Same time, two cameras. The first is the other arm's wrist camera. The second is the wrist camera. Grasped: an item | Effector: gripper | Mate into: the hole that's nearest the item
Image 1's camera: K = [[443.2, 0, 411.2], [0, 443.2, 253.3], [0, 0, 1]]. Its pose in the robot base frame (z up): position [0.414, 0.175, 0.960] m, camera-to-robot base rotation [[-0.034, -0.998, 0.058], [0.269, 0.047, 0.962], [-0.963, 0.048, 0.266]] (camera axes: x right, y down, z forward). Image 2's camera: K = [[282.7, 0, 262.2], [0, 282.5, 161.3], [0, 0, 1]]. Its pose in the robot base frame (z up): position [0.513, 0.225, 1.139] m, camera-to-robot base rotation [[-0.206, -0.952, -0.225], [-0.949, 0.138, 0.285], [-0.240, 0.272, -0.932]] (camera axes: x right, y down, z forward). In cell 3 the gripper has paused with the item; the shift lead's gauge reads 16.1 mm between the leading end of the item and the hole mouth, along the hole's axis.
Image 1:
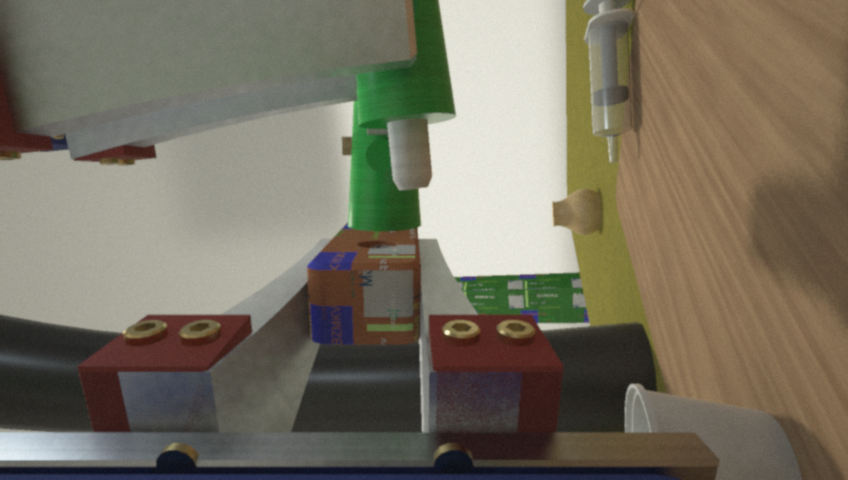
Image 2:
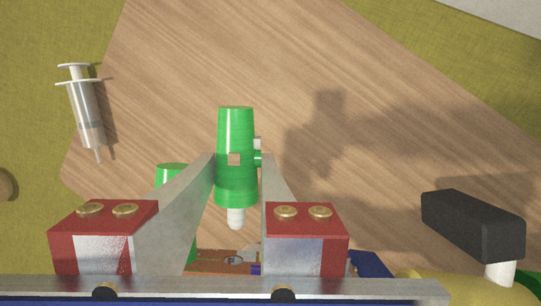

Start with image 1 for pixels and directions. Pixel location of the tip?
(413, 188)
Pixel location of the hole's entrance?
(377, 244)
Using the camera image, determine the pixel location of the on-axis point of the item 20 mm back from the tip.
(406, 115)
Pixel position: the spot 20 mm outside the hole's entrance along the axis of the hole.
(376, 174)
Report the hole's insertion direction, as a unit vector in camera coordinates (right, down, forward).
[0.00, 0.98, 0.22]
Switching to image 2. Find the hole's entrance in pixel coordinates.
(233, 259)
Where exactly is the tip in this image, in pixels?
(236, 226)
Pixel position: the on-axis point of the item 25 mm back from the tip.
(236, 188)
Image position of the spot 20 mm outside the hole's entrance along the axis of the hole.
(235, 227)
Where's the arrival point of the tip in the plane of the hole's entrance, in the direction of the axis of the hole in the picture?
(235, 250)
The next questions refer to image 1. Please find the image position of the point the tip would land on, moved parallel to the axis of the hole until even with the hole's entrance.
(413, 244)
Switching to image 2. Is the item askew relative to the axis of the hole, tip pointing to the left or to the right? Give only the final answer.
right
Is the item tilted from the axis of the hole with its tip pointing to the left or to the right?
right
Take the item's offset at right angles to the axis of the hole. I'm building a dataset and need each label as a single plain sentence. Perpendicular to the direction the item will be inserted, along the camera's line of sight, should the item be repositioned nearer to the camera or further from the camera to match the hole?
It should be repositioned nearer to the camera.
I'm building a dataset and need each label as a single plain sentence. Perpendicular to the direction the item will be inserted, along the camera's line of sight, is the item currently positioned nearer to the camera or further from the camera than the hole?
It is positioned further from the camera.
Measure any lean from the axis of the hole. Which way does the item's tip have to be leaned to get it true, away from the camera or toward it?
Toward
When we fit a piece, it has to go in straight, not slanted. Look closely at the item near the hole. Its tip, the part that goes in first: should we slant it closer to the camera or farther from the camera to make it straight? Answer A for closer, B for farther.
A
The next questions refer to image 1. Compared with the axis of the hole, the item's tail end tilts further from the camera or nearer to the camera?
further
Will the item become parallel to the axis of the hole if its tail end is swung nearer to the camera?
yes
